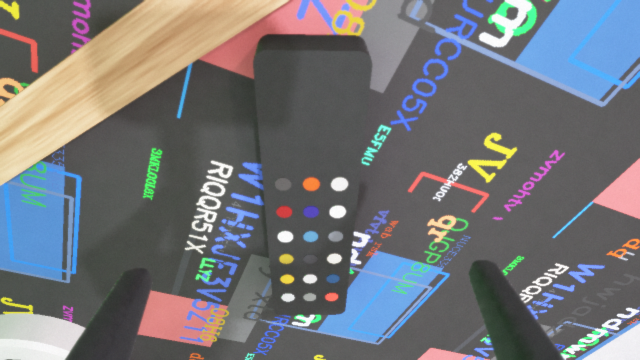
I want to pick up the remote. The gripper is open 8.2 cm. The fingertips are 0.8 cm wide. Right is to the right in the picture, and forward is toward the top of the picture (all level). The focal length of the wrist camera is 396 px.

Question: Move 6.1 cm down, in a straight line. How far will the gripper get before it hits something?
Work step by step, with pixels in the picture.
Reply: Path of the gripper's tip: [312, 272] to [309, 141]
Height above the table: 8.2 cm to 2.1 cm
Nothing is in the way.
Answer: All the way

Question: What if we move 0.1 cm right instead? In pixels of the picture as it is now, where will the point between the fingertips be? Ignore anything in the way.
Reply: [314, 272]

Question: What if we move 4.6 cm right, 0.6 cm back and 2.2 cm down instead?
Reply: [458, 225]

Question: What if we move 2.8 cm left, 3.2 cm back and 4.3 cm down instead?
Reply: [239, 237]
